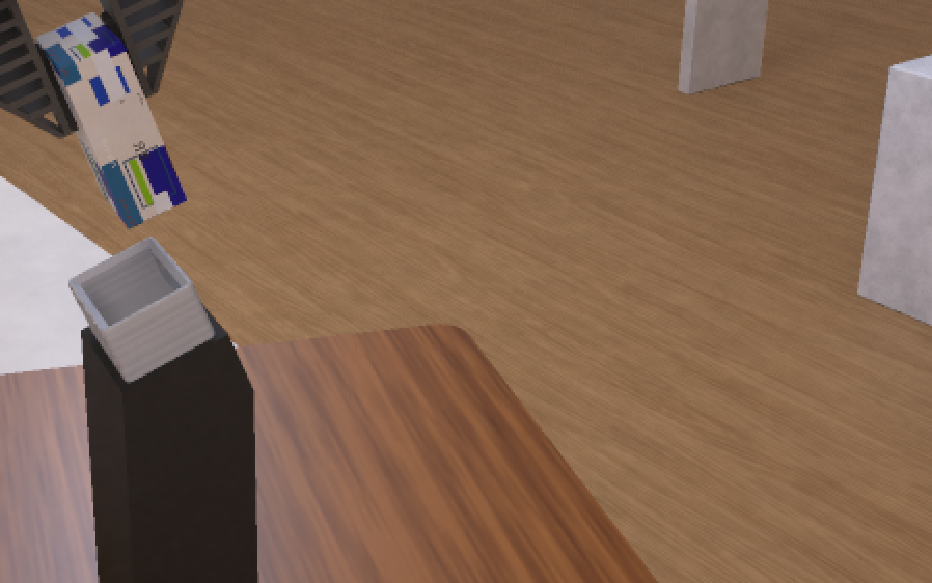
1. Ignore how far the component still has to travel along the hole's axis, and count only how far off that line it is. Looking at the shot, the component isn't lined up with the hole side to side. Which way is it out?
Right
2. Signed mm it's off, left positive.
-15.5 mm
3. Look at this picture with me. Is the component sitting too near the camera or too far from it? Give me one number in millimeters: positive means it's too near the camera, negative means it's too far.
+32.1 mm
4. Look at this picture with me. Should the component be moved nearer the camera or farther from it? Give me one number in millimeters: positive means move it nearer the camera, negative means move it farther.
-32.1 mm
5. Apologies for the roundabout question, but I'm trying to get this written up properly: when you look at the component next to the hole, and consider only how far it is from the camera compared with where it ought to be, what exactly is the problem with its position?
It's too close to the camera
